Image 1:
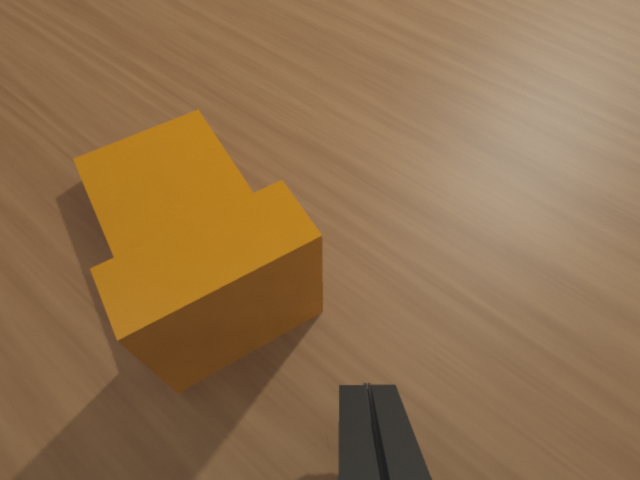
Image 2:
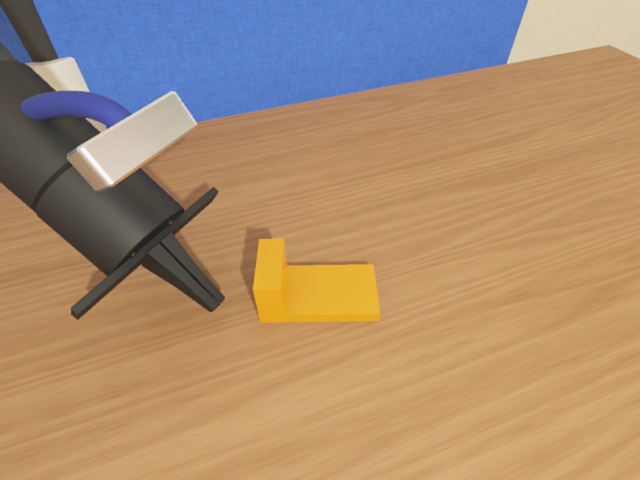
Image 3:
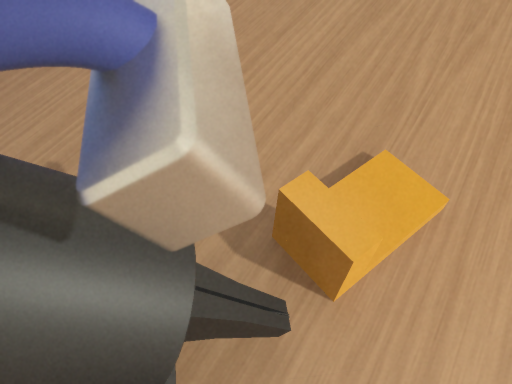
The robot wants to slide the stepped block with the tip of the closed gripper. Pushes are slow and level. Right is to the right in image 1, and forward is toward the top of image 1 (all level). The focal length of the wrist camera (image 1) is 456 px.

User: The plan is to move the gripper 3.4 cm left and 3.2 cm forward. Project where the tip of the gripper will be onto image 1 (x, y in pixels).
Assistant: (237, 278)

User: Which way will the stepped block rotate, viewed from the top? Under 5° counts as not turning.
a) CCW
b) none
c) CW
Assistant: b

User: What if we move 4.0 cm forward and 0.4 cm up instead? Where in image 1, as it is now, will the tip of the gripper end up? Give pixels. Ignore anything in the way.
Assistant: (359, 243)

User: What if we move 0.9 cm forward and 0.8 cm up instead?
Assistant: (367, 349)
